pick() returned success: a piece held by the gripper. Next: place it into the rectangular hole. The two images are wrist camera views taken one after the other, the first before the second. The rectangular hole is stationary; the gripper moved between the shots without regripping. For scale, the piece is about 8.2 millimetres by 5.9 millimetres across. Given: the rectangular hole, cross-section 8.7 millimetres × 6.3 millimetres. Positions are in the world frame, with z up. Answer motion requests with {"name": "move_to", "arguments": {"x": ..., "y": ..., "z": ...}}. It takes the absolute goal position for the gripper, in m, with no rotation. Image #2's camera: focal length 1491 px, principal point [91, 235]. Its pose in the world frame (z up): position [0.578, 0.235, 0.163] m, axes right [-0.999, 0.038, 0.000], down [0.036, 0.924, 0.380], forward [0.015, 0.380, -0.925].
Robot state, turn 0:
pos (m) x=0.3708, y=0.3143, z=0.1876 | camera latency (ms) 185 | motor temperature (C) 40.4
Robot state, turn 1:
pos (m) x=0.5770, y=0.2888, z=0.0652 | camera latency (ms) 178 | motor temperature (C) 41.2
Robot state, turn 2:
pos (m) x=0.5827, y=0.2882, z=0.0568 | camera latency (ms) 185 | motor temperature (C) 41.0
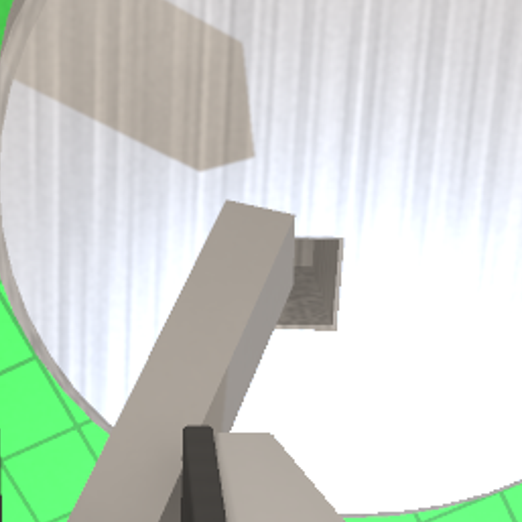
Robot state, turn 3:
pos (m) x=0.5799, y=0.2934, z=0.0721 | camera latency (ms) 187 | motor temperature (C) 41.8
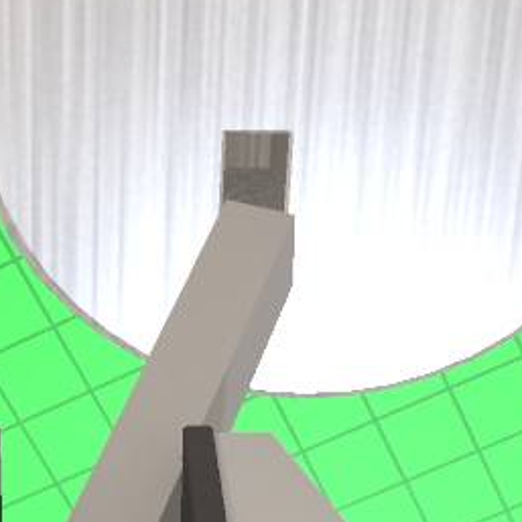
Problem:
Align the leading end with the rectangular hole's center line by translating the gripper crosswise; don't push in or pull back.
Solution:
{"name": "move_to", "arguments": {"x": 0.5779, "y": 0.2969, "z": 0.0721}}
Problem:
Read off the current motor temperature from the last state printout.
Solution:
41.8 C
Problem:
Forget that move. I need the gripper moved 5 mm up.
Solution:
{"name": "move_to", "arguments": {"x": 0.5799, "y": 0.2934, "z": 0.0771}}
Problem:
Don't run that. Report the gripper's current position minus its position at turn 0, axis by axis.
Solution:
x=0.2091, y=-0.0209, z=-0.1155
